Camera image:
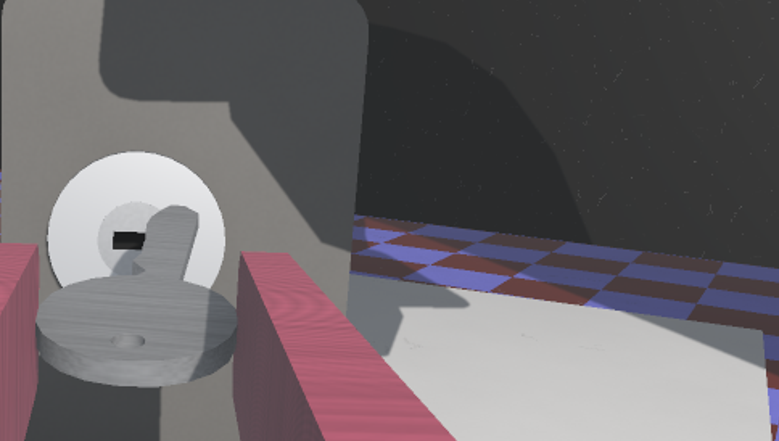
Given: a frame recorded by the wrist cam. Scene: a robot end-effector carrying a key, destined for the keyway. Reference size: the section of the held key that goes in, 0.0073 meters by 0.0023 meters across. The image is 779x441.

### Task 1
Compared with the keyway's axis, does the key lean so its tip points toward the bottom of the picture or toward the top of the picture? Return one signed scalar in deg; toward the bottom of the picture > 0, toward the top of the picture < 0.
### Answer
-10
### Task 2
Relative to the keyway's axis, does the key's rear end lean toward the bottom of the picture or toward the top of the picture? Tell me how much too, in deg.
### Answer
down, 10°
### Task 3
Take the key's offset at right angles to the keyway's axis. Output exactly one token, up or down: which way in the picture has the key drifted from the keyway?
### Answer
up
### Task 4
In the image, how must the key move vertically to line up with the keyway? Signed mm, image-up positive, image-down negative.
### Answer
-6.9 mm
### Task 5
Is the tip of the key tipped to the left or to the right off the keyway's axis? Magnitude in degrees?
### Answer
right, 8°
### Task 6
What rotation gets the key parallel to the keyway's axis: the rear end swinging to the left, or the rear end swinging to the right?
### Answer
right
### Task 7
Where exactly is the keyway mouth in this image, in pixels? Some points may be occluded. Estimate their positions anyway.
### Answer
(136, 241)
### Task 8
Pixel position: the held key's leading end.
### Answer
(177, 212)
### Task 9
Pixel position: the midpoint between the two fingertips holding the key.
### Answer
(137, 316)
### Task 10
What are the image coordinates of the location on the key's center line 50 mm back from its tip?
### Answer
(127, 355)
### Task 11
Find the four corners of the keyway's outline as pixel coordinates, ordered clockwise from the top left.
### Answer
(113, 231), (160, 232), (160, 250), (112, 249)
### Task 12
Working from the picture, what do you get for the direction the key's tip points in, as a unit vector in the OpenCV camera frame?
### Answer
[0.11, -0.41, 0.90]
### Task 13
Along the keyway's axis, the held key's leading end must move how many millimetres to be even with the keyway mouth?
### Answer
Can't tell exactly from nearly end-on: about 3 to 23 mm. A side view would help.
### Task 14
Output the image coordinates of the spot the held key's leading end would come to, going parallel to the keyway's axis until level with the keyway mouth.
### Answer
(175, 200)
